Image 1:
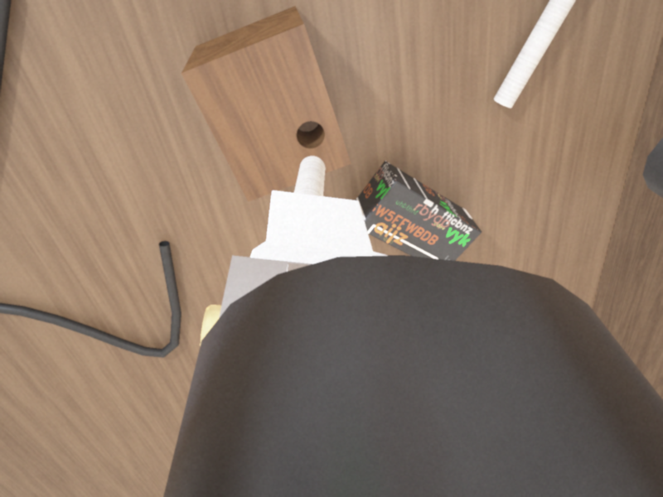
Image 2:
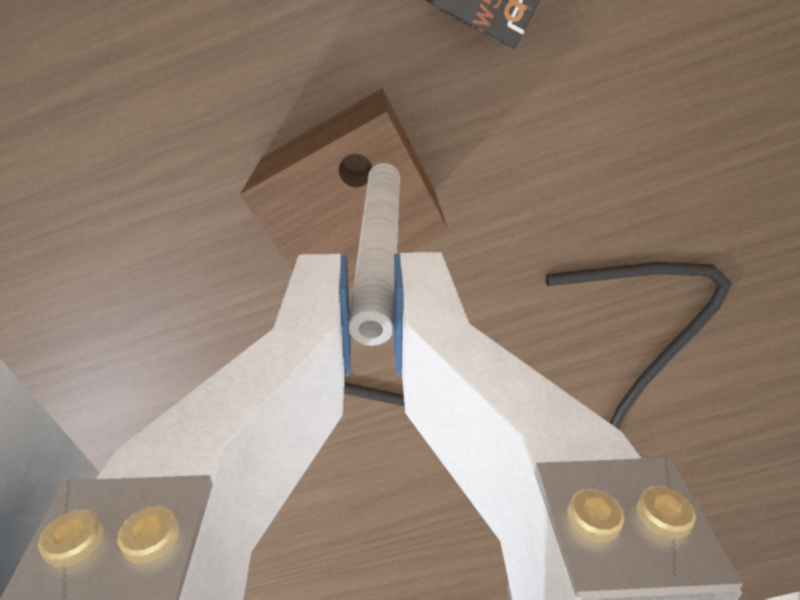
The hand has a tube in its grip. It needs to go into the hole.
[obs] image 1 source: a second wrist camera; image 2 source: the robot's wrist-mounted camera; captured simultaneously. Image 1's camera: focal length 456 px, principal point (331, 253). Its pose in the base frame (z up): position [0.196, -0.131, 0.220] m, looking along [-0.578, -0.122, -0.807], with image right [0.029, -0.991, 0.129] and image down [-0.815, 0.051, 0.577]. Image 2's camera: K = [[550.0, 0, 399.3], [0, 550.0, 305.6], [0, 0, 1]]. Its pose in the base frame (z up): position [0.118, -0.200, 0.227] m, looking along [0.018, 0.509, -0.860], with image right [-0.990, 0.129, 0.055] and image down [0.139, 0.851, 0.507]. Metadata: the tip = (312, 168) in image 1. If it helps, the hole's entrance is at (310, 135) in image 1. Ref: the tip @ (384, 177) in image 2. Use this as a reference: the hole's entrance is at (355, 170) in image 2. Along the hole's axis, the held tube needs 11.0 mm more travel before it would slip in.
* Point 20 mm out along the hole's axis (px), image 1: (315, 155)
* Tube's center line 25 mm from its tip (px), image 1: (308, 192)
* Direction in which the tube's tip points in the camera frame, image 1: [0.01, -0.50, 0.87]
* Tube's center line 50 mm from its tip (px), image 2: (375, 271)
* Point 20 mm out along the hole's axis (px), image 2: (354, 190)
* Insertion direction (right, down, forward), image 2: [-0.06, -0.51, 0.86]
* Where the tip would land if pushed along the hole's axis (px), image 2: (383, 167)
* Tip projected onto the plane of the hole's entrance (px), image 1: (310, 156)

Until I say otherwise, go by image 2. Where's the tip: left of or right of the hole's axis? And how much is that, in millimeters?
Right, 9.2 mm

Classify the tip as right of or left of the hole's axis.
Right

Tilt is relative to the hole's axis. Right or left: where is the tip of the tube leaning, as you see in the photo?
right

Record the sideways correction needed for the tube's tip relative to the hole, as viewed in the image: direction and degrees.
Left, 4°

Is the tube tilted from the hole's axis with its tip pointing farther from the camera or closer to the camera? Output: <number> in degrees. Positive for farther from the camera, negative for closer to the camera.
-9
